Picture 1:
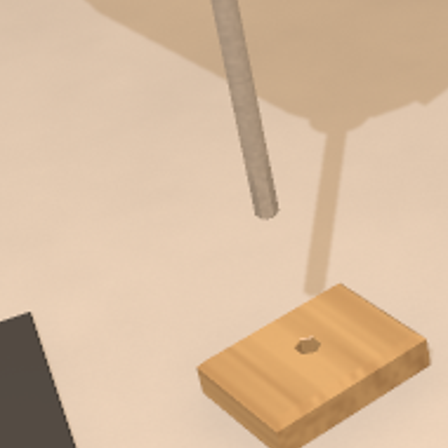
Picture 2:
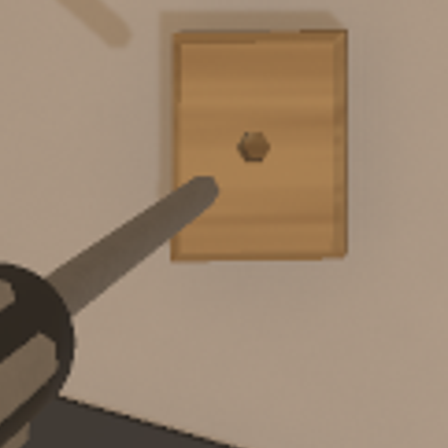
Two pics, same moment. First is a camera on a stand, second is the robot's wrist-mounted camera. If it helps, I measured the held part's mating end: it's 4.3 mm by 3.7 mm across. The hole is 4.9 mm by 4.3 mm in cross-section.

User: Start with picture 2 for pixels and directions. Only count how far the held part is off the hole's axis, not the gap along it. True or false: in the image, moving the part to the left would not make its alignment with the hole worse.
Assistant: False

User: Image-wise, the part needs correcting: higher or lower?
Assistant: Higher

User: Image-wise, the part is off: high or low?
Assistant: Low

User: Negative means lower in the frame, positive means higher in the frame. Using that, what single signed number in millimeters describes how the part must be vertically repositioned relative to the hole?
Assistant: +2 mm
